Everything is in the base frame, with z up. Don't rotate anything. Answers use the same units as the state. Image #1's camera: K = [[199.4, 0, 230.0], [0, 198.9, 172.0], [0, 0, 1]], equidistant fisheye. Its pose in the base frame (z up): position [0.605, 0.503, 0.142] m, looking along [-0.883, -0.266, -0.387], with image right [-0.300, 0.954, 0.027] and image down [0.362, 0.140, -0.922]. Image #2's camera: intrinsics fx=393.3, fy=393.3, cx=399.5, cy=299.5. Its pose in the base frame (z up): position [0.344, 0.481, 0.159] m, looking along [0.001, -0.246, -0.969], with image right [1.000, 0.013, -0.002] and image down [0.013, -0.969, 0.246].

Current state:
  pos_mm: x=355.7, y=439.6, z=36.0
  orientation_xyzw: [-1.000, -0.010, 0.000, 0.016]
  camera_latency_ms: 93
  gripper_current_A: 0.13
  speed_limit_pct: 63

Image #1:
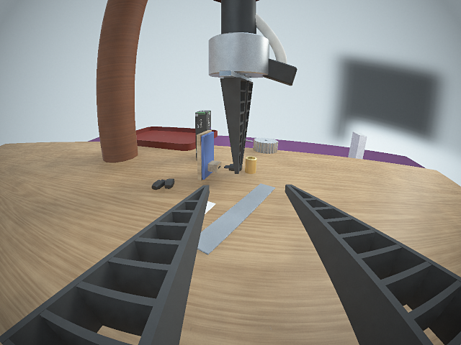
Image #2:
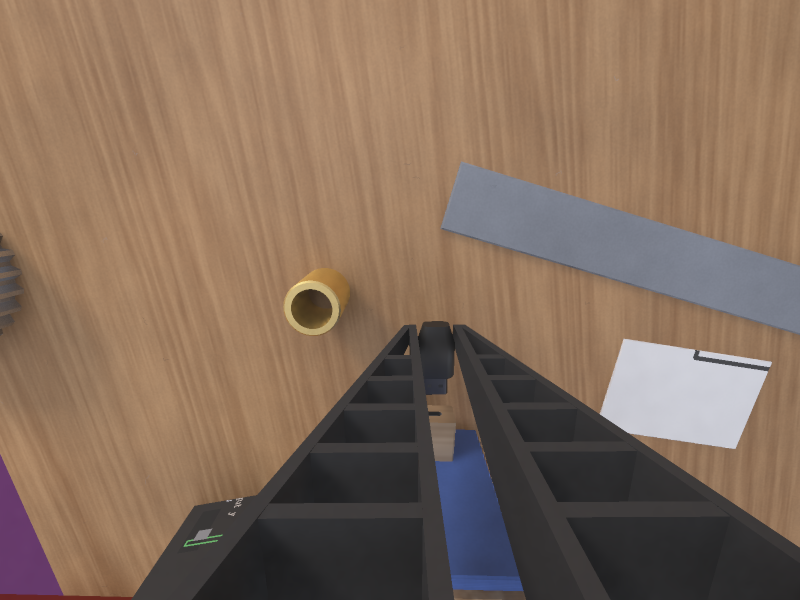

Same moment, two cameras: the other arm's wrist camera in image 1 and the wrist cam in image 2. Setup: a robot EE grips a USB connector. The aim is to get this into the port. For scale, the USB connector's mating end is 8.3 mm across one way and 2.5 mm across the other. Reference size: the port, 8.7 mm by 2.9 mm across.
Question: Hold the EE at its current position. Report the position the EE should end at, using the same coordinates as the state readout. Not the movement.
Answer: x=355.7, y=439.6, z=36.0

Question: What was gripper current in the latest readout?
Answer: 0.13 A
